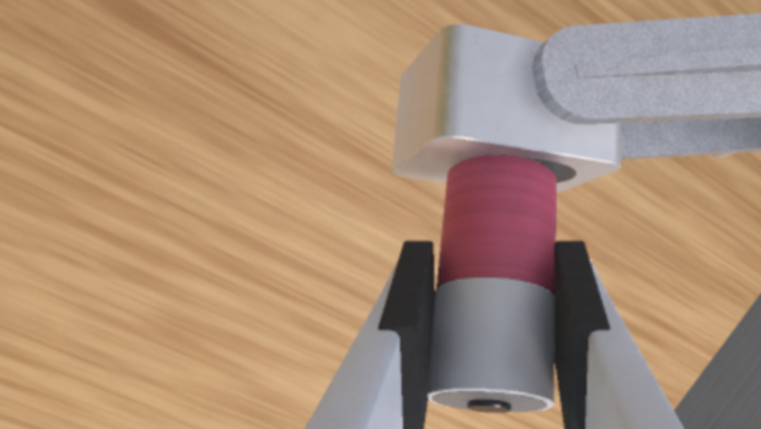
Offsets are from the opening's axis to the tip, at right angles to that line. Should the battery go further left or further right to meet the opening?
right

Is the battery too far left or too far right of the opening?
left

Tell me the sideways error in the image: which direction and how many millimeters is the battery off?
Left, 4.5 mm

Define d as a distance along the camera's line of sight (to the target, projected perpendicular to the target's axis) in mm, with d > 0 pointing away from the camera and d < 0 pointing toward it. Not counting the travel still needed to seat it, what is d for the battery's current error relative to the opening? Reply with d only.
-3.1

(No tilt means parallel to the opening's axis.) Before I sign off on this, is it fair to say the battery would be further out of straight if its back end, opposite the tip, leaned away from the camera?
No

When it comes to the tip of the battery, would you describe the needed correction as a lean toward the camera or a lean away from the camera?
Toward

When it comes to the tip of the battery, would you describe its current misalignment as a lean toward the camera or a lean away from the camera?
Away
